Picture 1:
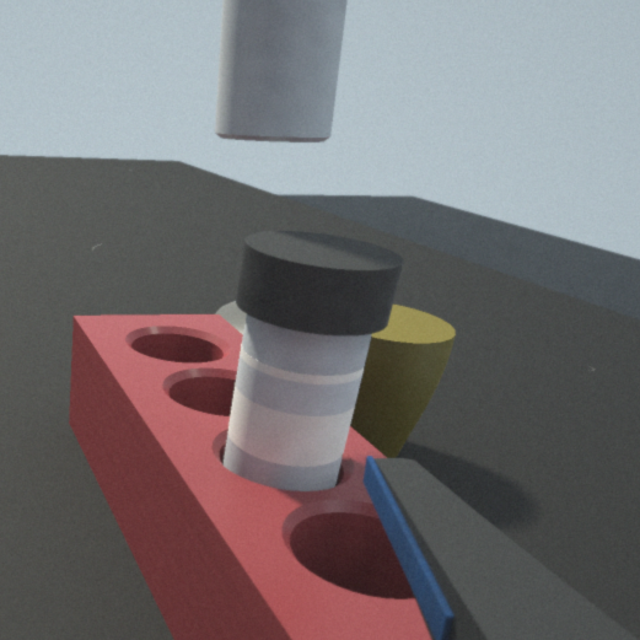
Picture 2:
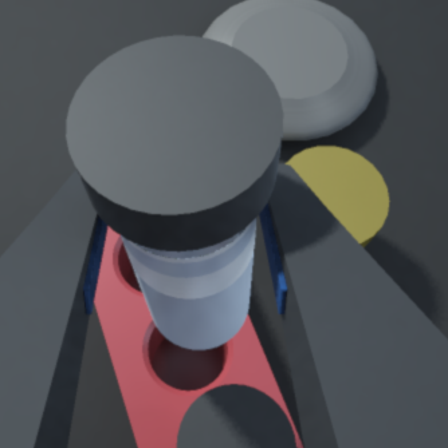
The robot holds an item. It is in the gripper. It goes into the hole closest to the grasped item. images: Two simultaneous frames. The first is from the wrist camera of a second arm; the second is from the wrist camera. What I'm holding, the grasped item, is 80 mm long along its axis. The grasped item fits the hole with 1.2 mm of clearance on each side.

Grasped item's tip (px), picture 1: (271,139)
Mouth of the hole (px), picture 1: (222,390)
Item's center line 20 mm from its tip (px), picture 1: (281,33)
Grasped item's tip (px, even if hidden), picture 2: (199,300)
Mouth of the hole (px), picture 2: (187,347)
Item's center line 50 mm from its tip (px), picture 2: (186,212)
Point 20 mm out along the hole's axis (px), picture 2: (188,335)
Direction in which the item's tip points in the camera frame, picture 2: [0.08, 0.50, 0.86]
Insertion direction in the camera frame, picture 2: [0.02, 0.45, 0.89]
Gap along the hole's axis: 59.5 mm
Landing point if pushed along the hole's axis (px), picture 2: (195,347)
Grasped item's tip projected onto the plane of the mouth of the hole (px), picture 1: (232,391)

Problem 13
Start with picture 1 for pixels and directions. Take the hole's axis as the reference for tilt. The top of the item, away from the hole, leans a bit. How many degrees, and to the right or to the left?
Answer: 4° to the left

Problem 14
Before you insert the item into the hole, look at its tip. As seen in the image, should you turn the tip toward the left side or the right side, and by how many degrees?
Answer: The left side, 4 degrees

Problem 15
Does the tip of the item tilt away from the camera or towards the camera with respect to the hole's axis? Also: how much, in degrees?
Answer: Towards, 3 degrees

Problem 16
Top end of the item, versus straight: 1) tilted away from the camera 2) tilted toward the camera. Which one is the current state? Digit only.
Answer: 1

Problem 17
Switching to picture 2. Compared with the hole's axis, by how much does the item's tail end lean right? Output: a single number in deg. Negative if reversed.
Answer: -4

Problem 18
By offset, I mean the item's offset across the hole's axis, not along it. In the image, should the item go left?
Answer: Yes

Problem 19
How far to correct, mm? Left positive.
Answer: 2.6 mm
